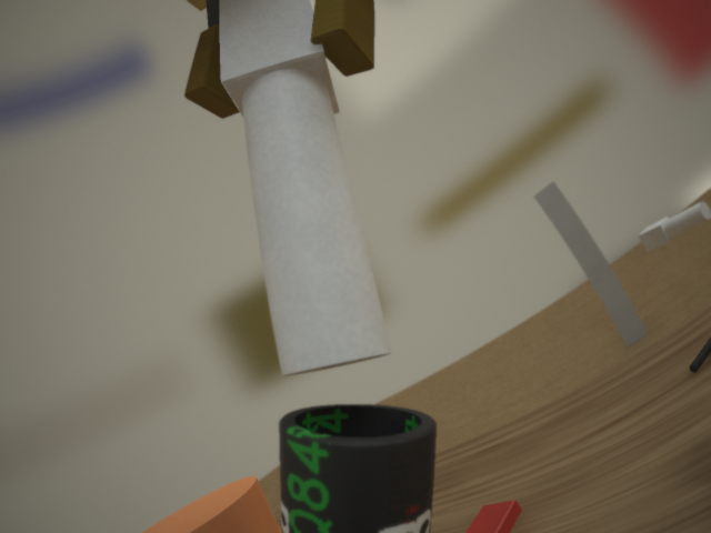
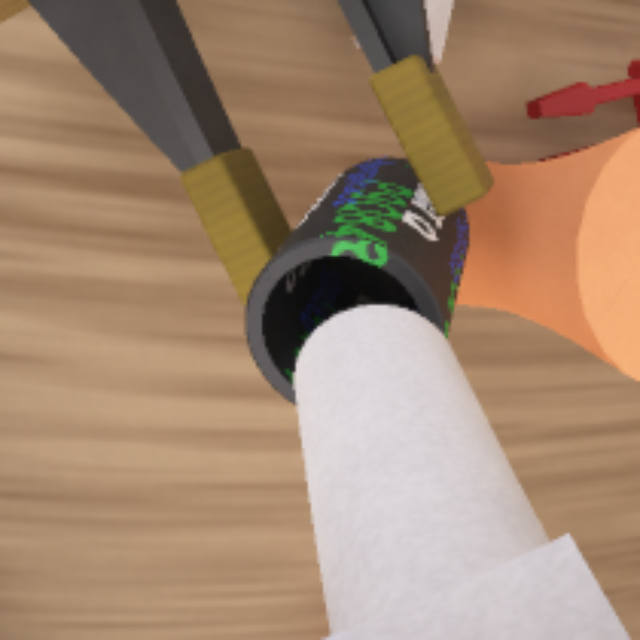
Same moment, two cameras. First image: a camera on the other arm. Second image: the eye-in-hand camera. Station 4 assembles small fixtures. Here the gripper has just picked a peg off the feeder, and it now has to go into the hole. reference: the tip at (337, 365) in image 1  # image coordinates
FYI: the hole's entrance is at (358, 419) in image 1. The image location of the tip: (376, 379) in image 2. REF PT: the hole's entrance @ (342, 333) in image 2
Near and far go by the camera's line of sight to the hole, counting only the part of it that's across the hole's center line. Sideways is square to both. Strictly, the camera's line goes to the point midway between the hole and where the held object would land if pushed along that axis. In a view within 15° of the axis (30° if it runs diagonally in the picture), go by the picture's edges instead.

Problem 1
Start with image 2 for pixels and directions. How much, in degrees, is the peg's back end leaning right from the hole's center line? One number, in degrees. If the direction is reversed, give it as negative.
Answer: +14
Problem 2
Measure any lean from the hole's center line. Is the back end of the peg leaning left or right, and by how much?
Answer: Right, 14°
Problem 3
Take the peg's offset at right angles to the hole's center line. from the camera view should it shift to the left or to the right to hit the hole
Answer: to the left
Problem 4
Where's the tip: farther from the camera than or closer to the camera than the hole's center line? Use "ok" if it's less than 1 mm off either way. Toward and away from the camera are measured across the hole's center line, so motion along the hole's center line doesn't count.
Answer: ok
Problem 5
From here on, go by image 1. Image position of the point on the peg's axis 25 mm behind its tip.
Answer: (305, 211)
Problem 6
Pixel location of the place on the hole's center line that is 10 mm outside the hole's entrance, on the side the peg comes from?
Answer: (359, 349)
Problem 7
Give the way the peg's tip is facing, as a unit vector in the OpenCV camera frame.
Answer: [0.22, 0.94, -0.26]
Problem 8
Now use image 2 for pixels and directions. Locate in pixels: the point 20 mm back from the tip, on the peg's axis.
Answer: (405, 475)
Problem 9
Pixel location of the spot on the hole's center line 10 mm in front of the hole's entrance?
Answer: (324, 370)
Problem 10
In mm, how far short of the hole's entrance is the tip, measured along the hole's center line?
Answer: 7.2 mm
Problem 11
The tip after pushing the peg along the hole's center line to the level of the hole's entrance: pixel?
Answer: (386, 352)
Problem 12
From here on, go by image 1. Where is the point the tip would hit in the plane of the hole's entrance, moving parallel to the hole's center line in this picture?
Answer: (336, 412)
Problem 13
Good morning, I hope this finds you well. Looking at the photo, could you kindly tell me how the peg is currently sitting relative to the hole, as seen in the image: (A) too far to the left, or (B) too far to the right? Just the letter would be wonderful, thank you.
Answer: A
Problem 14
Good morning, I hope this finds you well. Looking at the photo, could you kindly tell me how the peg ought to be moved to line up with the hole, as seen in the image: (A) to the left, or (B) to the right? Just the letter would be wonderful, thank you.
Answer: B
